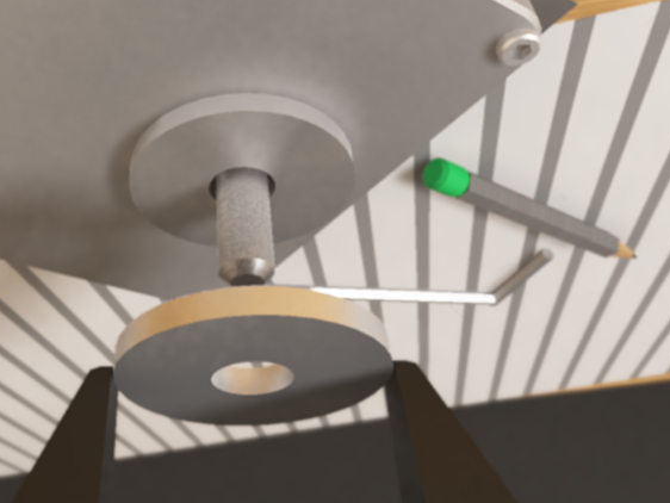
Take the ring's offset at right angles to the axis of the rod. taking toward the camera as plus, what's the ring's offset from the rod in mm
+1.3 mm
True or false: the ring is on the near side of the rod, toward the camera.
True
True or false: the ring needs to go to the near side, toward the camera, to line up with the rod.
False
